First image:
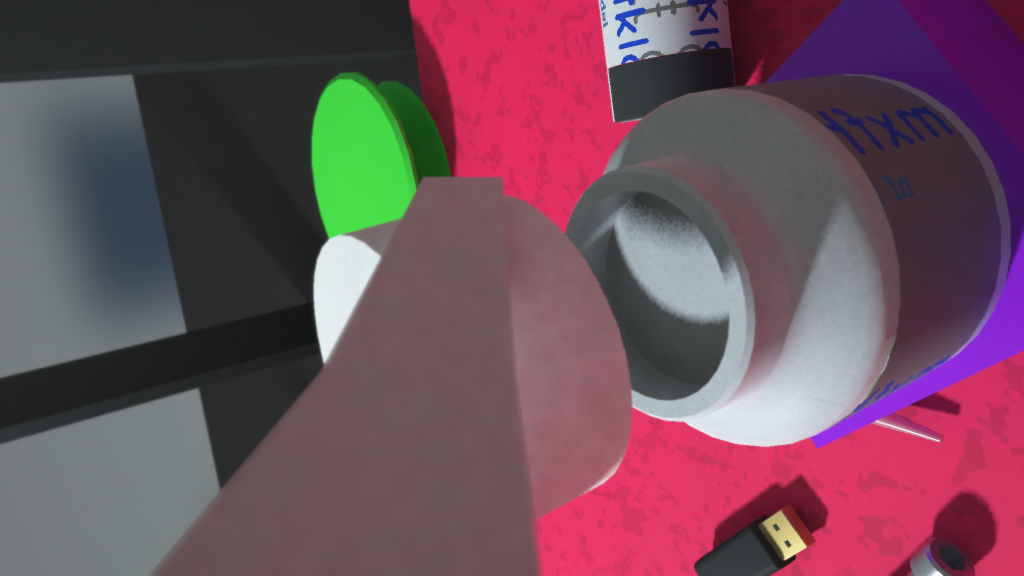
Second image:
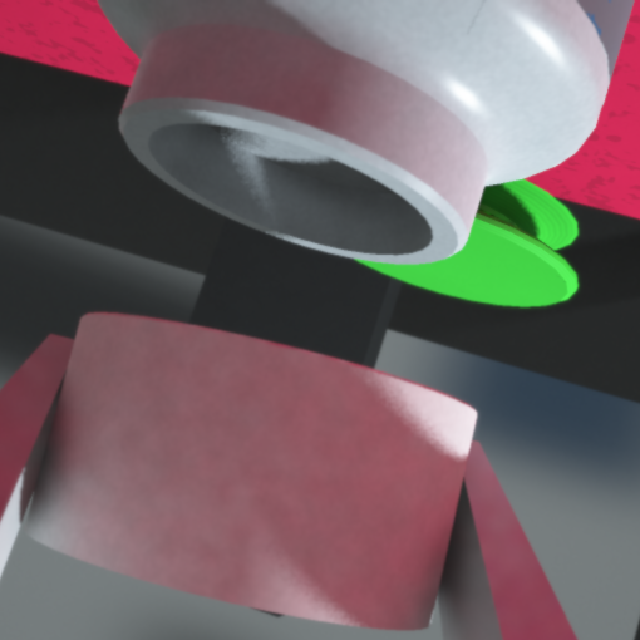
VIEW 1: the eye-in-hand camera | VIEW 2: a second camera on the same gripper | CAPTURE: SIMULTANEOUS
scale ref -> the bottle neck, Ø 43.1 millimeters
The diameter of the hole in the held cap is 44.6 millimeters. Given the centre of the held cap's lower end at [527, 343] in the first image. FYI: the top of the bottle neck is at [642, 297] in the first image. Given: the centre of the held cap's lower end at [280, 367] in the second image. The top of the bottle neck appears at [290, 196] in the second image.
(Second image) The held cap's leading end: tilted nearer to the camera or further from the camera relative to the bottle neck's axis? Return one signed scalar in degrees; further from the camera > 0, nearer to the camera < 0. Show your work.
If it were straight, the held cap would be seen about 83° from end-on
It's seen about 85° from end-on
Its back end leans 85 - 83 = 2° further from the camera, so its leading end points nearer to the camera
Final answer: -2
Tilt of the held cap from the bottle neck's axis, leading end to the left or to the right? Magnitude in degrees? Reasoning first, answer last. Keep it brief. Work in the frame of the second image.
Leading end at [280, 367]
20 mm back along its center line: [240, 529]
If it were straight, that would be at [226, 525]
The difference has a component of 14.4 px to the right
At about 8.35 px/mm, that's 14.4 / 8.35 = 1.7 mm
Its back end leans asin(1.7 / 20) = 5° that way, so its leading end points to the left
Final answer: 5° left
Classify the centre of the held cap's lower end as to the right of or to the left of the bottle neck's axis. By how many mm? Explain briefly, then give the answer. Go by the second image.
Leading end at [280, 367], bottle neck at [290, 196]
Gap along the axis ≈ 19.1 mm
Pushed straight on, it lands at [328, 224]
Its miss has a component of 45.8 px to the right
Scale that way ≈ 8.21 px/mm
Offset = 45.8 / 8.21 = 5.6 mm
Final answer: 5.6 mm right
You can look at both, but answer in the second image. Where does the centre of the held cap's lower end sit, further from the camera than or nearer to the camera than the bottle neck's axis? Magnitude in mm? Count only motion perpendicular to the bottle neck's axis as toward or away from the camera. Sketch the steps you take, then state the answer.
The second image: leading end at [280, 367], bottle neck at [290, 196]
The first image: leading end at [527, 343], bottle neck at [642, 297]
Let g be the gap along the axis, d the offset away from the second image's camera, and s the offset to the right in the second image
s ≈ 5.6 mm
In the second image it looks 20.0 mm out along the axis: 0.96 g + 0.29 d - 0.01 s = 20.0
In the first image it looks 1.5 mm across the axis (down is positive): -0.54 d + 0.84 s = 1.5
Solving: g = 19.1 mm, d = 5.9 mm
Final answer: 5.9 mm further
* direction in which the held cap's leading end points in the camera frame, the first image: [0.81, -0.29, 0.51]
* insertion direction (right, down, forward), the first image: [0.80, -0.22, 0.56]
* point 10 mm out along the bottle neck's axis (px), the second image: [263, 273]
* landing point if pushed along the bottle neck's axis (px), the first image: [614, 315]
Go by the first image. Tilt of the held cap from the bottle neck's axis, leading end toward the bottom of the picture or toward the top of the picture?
up
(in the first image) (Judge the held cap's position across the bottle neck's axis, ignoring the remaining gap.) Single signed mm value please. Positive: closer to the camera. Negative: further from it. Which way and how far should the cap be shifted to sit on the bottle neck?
8.0
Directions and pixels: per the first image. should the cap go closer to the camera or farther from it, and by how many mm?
closer to the camera, 8.0 mm
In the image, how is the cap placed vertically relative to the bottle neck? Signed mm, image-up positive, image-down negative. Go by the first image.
-1.4 mm
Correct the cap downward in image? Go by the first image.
No
